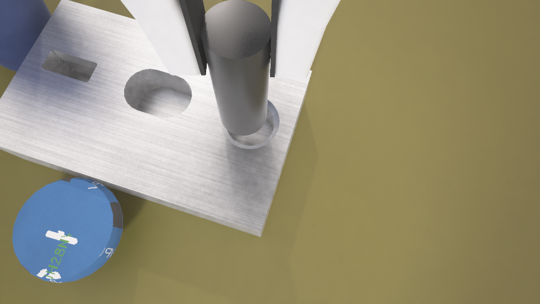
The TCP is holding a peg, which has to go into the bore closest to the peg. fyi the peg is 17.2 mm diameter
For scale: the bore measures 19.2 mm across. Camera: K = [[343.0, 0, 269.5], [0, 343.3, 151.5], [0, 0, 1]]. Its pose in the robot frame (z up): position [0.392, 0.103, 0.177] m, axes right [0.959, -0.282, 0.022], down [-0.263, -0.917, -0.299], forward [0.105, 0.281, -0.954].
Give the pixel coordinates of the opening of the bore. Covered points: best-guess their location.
[250, 120]
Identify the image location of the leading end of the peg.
[243, 114]
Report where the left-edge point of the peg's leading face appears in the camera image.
[220, 116]
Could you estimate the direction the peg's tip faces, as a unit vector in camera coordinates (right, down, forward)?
[-0.03, 0.33, 0.94]
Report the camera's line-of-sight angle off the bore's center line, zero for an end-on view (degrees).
22.6°
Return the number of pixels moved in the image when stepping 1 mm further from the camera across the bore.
2.4
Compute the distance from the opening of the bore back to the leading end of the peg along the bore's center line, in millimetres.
8.4 mm
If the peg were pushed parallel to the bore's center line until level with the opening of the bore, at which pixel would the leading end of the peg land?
[244, 122]
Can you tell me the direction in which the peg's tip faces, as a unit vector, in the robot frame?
[-0.02, -0.03, -1.00]
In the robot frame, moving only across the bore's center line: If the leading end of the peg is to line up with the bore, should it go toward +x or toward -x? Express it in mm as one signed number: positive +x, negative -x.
2.3
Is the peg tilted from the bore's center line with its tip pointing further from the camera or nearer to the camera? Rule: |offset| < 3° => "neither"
neither
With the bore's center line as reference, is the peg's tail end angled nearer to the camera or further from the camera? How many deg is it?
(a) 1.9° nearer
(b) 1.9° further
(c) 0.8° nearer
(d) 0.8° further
b
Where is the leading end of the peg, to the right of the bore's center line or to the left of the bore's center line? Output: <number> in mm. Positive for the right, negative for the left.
-2.2
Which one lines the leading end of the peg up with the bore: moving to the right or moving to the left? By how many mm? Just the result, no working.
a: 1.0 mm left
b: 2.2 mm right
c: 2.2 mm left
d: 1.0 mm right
b
